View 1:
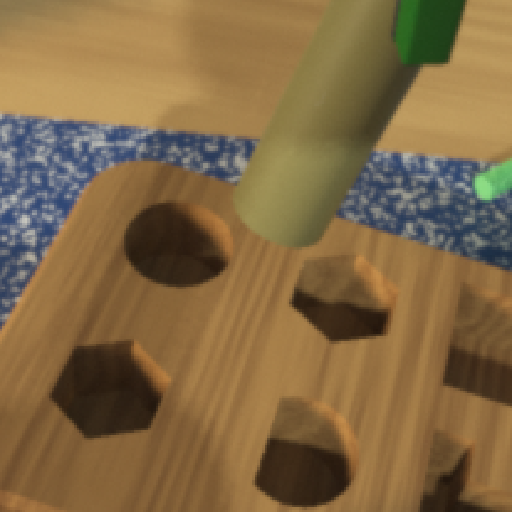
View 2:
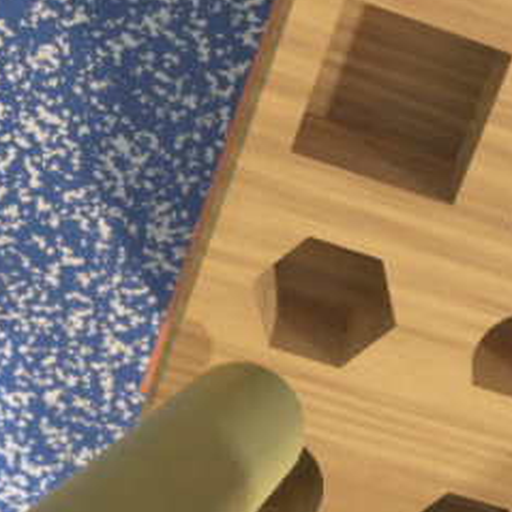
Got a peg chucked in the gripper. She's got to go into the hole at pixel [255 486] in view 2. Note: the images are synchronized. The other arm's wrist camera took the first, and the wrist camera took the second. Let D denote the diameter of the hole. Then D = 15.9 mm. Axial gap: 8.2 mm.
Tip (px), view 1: [279, 212]
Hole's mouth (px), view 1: [178, 243]
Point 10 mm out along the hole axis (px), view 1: [184, 198]
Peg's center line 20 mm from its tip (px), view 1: [339, 102]
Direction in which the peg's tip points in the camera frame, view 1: [-0.41, 0.74, 0.53]
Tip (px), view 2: [240, 426]
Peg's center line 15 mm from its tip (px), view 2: [190, 475]
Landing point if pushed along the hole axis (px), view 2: [252, 384]
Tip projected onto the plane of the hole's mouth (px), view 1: [270, 247]
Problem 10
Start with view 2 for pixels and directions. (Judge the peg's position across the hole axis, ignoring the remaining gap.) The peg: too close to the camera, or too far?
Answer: Too close
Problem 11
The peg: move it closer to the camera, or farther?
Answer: Farther
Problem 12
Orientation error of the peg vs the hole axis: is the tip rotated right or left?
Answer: Right
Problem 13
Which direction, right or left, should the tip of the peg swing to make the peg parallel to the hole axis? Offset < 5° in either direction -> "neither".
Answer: Left
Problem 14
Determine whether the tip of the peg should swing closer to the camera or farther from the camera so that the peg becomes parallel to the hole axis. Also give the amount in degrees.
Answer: 13° closer
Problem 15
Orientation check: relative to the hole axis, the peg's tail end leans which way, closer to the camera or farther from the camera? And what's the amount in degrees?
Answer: 13° closer
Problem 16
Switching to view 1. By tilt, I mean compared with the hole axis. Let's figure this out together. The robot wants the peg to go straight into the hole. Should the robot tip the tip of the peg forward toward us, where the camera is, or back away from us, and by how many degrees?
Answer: Back away from us, 12 degrees.
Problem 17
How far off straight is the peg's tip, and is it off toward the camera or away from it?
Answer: 12°, toward the camera
